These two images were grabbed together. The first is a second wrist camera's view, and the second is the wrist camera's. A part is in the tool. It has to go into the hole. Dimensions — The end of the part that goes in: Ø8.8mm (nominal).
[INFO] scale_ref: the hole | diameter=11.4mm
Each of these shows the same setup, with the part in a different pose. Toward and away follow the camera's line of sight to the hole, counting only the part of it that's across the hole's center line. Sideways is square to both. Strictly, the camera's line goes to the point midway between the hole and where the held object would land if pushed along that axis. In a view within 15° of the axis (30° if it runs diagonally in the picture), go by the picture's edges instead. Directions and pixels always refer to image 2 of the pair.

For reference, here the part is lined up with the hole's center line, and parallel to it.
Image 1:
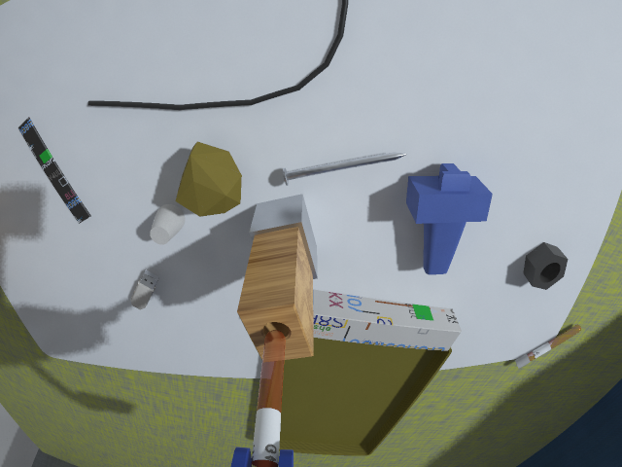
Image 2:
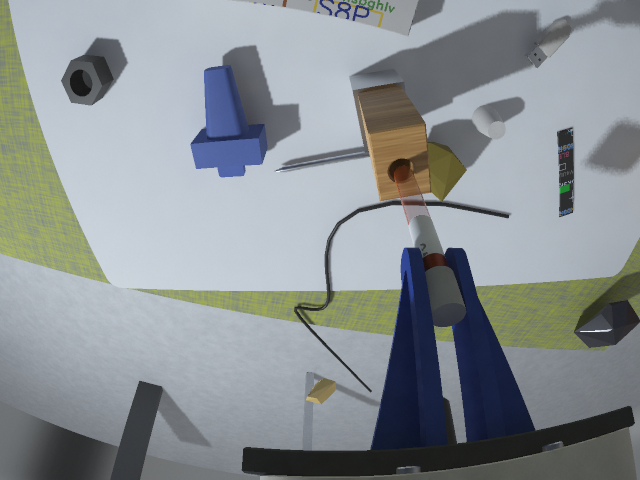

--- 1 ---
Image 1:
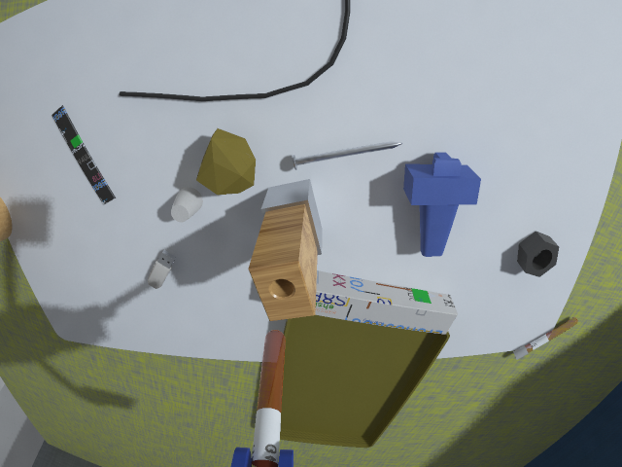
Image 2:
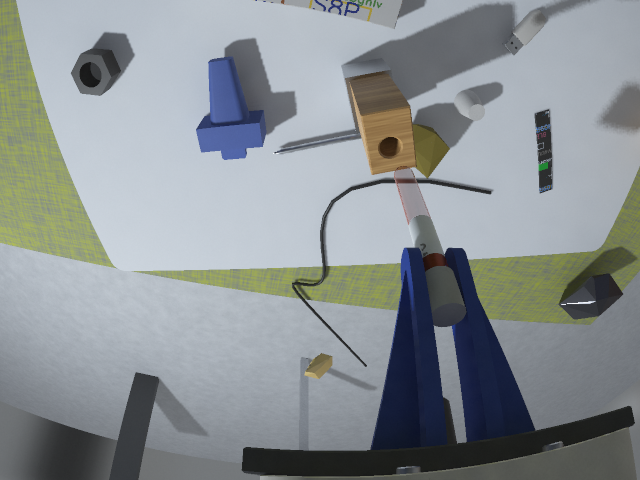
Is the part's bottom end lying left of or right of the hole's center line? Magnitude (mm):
1.0 mm right
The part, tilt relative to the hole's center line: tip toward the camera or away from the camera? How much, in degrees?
2.6 degrees away
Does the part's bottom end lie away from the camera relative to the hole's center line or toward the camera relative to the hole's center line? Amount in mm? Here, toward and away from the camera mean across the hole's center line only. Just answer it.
1.8 mm toward

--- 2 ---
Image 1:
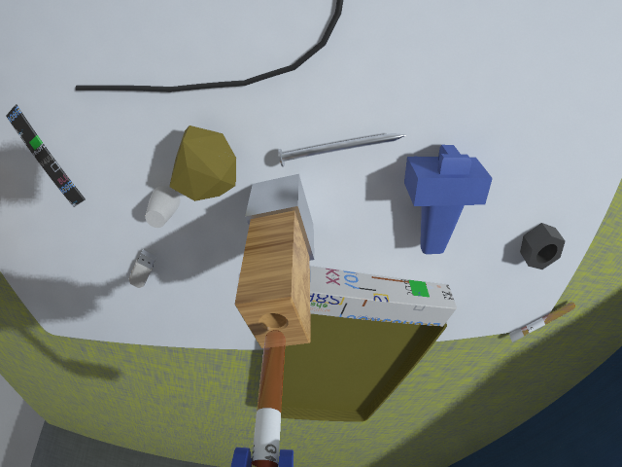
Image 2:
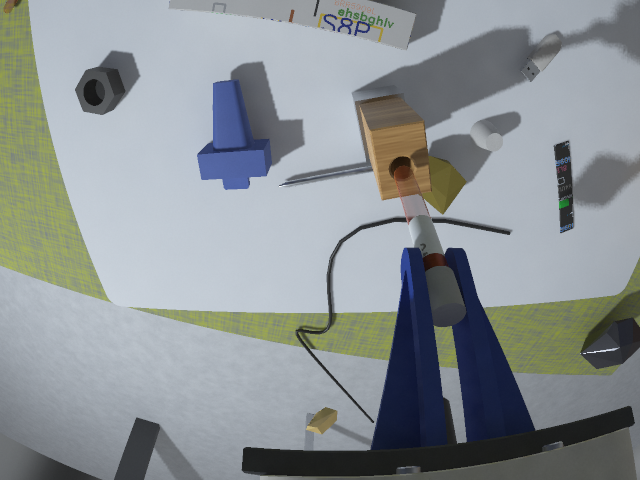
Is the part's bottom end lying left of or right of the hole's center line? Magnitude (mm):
0.8 mm left
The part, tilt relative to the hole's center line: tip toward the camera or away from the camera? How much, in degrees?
6.4 degrees toward
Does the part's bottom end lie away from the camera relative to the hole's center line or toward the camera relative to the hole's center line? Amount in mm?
1.3 mm toward
